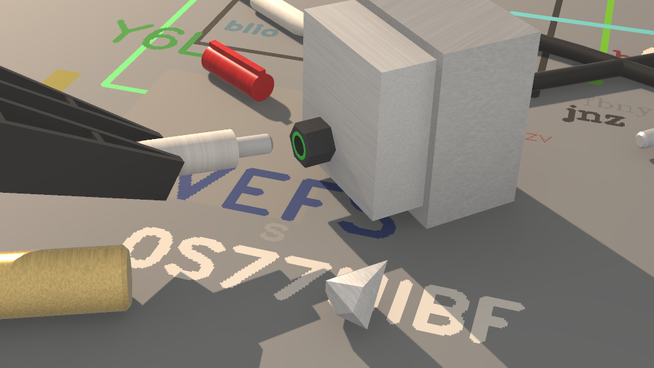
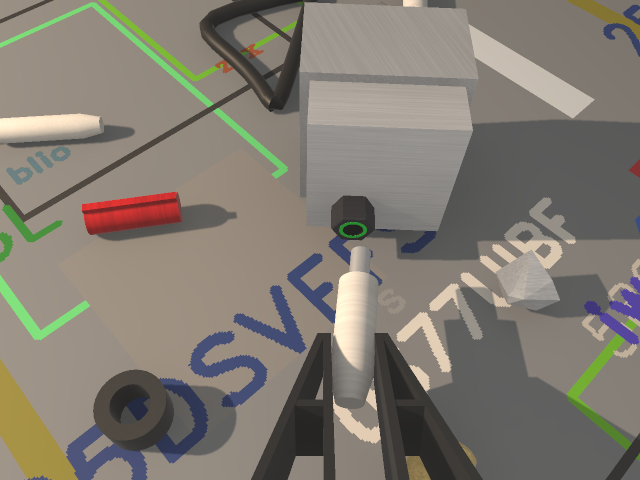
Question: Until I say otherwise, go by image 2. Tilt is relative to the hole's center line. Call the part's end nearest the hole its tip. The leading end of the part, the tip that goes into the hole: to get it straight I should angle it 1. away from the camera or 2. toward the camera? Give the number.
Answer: 2

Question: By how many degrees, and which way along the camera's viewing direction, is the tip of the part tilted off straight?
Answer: 4° away from the camera

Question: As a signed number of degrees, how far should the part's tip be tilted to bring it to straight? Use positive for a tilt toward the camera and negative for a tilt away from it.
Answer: +4°

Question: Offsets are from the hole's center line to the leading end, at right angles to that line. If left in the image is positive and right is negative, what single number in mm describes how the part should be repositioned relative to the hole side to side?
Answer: +2.3 mm

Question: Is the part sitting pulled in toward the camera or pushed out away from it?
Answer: Pulled in toward the camera, 4.4 mm.

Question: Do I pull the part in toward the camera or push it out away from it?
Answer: Push it out away from the camera, 4.4 mm.

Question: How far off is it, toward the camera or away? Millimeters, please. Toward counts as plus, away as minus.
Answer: +4.4 mm

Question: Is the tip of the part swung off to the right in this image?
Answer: Yes.

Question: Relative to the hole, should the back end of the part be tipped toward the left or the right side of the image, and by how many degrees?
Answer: Toward the right side, 4 degrees
